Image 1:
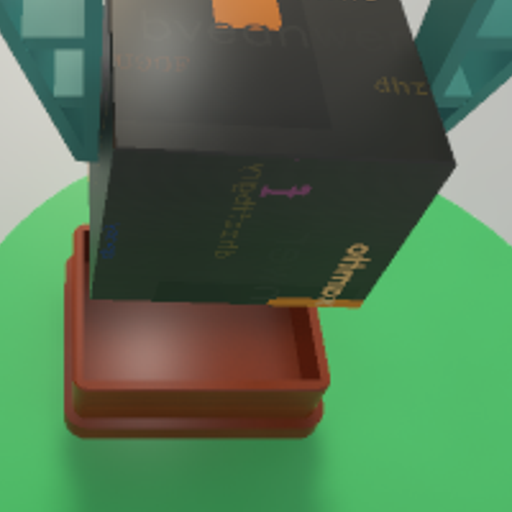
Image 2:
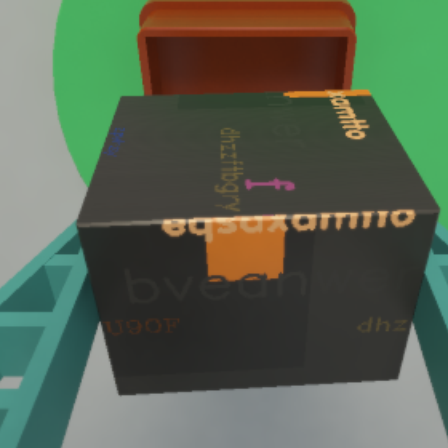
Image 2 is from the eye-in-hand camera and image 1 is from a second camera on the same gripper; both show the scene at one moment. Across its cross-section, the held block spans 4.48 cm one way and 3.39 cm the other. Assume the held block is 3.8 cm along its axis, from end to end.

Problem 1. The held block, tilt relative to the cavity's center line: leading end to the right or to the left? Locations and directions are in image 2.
Left
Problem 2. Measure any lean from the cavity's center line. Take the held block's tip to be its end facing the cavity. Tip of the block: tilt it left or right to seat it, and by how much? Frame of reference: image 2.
Right by 4°
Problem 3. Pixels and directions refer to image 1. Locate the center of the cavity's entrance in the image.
[194, 301]
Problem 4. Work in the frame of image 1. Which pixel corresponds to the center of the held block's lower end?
[215, 220]
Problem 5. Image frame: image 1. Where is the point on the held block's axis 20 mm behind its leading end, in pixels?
[240, 147]
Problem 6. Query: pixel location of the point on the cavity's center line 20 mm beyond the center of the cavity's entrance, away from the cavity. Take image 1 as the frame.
[207, 248]
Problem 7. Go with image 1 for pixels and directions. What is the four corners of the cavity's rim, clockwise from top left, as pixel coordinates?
[82, 230], [293, 230], [321, 380], [83, 380]
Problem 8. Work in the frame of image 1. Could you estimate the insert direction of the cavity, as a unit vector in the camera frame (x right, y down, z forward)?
[0.00, 0.59, 0.81]
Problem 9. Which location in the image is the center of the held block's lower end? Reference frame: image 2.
[246, 171]
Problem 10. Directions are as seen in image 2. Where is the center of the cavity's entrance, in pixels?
[247, 108]
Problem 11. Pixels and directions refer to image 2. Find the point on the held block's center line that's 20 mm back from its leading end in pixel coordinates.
[252, 233]
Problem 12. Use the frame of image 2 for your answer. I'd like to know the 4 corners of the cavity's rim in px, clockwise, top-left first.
[145, 36], [348, 36], [334, 169], [161, 169]
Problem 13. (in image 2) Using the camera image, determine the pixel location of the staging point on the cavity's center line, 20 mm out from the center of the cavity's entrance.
[246, 148]
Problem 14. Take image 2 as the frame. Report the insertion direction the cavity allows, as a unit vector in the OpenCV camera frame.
[0.00, -0.58, 0.81]
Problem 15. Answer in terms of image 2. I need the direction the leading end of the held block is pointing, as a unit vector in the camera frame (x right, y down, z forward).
[-0.07, -0.58, 0.81]
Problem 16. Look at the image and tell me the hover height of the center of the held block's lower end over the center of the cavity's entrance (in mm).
29.2 mm
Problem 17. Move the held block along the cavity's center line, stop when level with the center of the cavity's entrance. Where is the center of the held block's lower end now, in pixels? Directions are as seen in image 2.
[248, 109]
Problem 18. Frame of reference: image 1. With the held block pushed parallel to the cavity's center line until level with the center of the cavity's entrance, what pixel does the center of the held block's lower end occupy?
[196, 302]
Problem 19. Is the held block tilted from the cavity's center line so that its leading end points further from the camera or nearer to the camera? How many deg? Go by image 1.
Nearer, 1 deg
